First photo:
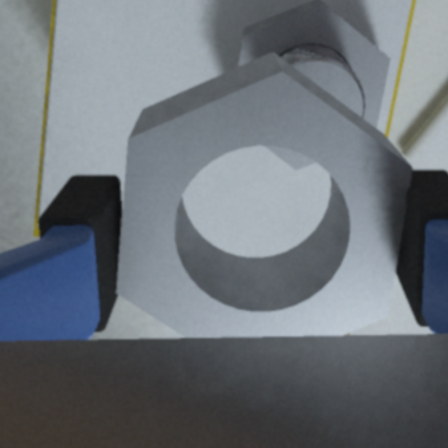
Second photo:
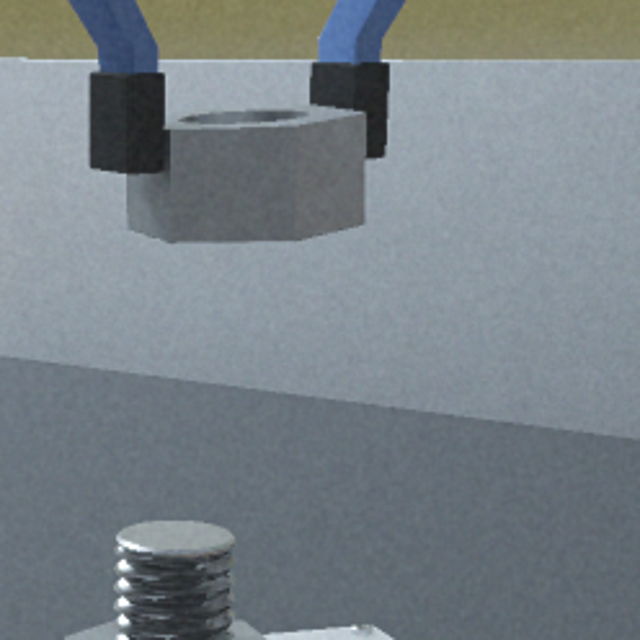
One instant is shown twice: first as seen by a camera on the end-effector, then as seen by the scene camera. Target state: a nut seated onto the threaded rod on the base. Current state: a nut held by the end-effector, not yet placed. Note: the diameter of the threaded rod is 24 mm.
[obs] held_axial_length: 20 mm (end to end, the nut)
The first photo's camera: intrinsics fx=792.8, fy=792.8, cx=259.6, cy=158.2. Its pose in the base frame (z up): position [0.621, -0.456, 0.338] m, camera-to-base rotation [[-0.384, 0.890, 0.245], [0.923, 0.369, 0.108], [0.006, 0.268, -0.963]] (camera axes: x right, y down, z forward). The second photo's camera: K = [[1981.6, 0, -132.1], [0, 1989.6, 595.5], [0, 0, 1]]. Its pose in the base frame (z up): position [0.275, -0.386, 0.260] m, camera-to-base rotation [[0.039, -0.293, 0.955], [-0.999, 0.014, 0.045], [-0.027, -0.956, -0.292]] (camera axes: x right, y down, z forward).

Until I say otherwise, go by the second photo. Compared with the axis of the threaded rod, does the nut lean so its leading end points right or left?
Right

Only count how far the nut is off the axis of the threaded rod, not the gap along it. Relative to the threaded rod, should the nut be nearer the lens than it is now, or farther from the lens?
Nearer

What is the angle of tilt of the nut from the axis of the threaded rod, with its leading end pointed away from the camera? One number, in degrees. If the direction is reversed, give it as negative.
2

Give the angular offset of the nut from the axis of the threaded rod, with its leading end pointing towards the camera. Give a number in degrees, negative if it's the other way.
-2
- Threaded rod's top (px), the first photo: (316, 107)
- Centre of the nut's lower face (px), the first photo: (256, 187)
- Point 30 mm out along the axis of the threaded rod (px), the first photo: (327, 139)
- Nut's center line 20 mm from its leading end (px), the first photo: (262, 230)
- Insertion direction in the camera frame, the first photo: [-0.01, -0.27, 0.96]
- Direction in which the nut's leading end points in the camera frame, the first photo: [-0.05, -0.26, 0.97]
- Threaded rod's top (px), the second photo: (175, 534)
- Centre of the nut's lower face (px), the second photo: (244, 227)
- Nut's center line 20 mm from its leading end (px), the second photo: (243, 119)
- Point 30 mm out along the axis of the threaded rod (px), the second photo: (178, 382)
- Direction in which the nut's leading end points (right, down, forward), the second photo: [0.06, 0.95, 0.31]
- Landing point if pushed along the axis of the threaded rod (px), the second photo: (235, 525)
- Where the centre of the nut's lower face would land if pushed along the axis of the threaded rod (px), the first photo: (256, 111)

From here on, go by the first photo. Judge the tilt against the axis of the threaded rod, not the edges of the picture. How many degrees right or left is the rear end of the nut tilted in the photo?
2° right.

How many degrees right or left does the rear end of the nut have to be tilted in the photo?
2° left.
